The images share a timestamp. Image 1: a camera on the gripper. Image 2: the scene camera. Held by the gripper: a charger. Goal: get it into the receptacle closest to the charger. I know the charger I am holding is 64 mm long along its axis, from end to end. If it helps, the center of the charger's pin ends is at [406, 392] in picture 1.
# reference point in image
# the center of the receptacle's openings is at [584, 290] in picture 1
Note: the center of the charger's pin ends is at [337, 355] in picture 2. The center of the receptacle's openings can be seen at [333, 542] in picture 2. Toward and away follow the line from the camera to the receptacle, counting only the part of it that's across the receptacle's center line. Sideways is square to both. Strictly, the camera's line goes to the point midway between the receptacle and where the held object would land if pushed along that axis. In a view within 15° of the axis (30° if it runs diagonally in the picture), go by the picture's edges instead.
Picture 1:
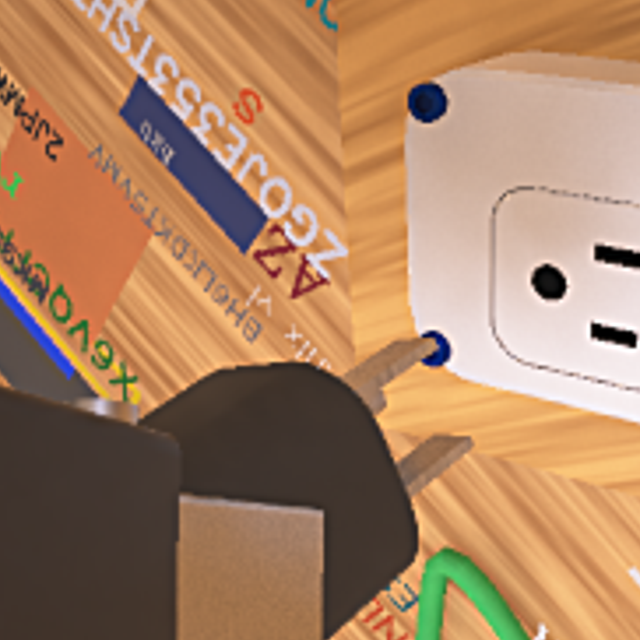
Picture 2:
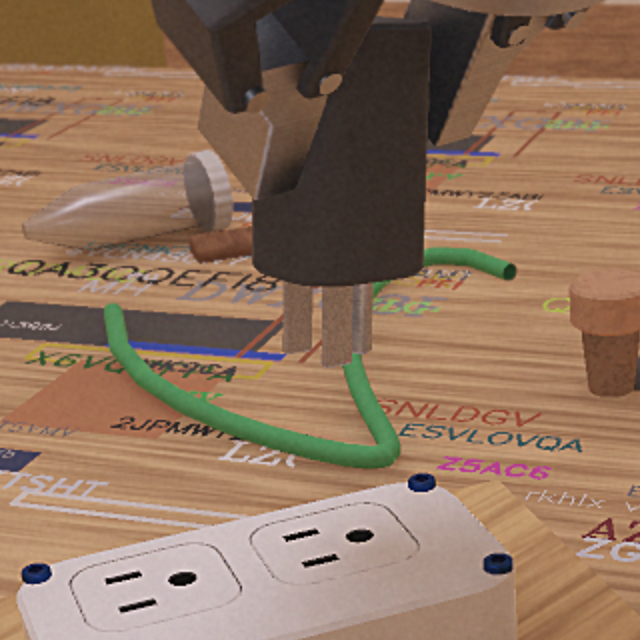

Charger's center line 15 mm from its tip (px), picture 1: [320, 455]
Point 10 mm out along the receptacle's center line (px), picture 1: [555, 312]
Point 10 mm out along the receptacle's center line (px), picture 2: [329, 500]
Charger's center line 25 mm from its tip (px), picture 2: [338, 230]
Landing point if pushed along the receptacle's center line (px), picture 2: [353, 538]
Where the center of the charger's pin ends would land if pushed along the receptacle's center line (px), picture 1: [558, 280]
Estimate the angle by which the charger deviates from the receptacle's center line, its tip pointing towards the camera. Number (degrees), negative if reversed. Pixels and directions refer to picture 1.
10
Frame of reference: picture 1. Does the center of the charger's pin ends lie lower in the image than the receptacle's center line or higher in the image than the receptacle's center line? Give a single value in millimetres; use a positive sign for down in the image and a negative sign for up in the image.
-4
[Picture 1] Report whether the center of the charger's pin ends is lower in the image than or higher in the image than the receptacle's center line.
Higher
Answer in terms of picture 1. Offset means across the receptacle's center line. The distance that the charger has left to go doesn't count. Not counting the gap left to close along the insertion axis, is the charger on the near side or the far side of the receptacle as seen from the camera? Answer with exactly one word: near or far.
far
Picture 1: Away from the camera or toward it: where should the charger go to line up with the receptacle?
Toward it
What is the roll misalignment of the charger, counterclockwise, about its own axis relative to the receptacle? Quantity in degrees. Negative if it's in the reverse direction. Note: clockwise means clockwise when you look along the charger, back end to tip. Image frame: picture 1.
19
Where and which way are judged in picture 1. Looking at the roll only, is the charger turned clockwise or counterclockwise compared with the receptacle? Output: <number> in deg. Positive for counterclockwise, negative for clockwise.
19
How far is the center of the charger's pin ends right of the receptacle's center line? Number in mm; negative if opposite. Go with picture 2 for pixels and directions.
4
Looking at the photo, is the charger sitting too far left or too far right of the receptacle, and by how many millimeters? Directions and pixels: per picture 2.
Too far right, 4 mm
